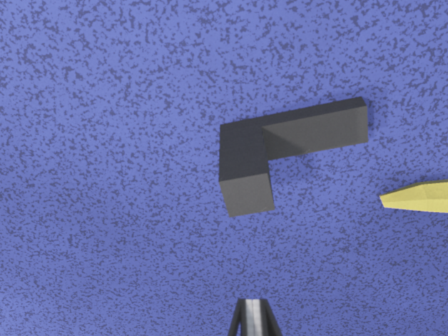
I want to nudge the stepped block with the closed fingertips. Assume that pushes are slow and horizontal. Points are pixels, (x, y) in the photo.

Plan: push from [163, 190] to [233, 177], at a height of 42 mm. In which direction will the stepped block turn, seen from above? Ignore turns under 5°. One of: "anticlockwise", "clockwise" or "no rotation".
no rotation
